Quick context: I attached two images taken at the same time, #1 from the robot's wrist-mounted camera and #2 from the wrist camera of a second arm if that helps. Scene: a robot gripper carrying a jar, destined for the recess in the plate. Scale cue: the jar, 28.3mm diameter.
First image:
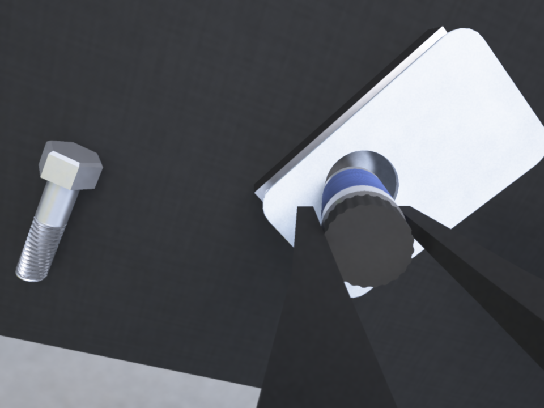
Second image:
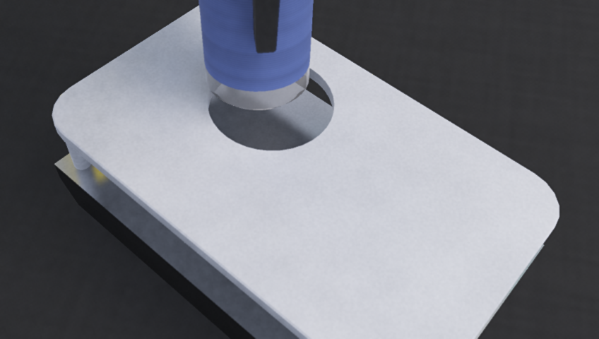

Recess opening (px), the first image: (361, 187)
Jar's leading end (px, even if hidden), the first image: (352, 195)
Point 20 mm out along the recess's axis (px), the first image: (372, 197)
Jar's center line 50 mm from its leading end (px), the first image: (362, 231)
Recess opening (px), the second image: (271, 101)
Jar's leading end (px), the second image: (257, 81)
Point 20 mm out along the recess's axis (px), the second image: (272, 47)
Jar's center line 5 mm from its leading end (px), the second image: (257, 67)
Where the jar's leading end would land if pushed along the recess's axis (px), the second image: (257, 89)
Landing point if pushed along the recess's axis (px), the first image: (351, 194)

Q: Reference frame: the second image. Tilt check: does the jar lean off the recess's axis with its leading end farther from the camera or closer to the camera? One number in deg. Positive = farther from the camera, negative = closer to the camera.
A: -8

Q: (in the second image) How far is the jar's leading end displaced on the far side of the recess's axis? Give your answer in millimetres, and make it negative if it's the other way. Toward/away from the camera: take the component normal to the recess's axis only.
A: 4

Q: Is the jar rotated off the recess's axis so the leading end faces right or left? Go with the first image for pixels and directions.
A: Right

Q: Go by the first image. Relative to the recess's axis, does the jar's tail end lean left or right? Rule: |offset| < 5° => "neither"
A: Left
